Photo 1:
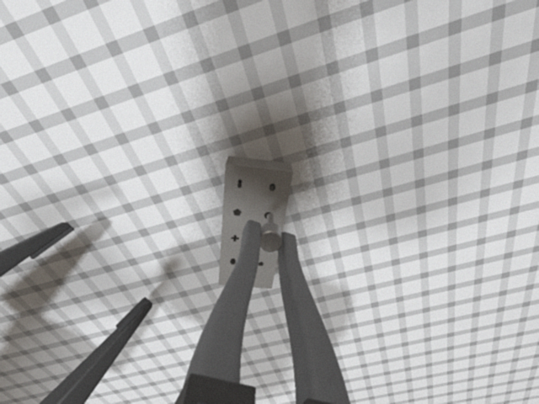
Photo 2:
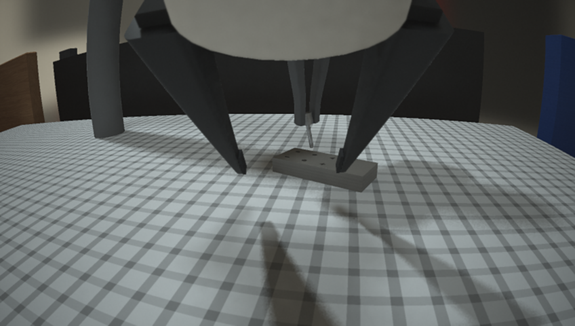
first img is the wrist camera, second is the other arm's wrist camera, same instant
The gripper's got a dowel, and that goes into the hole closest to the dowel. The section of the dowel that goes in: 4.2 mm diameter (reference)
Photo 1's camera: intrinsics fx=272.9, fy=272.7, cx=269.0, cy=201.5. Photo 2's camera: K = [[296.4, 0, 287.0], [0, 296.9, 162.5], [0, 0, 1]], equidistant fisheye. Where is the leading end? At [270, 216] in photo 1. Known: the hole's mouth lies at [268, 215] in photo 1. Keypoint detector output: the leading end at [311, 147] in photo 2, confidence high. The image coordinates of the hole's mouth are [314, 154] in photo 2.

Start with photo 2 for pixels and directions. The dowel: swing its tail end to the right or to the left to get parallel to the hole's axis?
Right
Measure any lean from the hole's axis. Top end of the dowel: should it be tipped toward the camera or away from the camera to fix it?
toward
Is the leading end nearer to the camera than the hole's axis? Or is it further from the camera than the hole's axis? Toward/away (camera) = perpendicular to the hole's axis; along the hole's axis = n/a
Further
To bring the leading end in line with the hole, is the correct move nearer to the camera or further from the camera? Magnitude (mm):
Nearer, 2.5 mm
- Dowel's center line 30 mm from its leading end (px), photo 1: [270, 238]
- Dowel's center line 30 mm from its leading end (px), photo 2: [306, 117]
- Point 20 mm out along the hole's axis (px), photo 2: [314, 135]
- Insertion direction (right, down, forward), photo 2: [0.02, 0.94, 0.33]
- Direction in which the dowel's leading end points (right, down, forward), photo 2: [0.19, 0.94, 0.28]
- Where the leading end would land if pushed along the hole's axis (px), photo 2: [311, 154]
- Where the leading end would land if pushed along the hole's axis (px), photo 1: [270, 210]
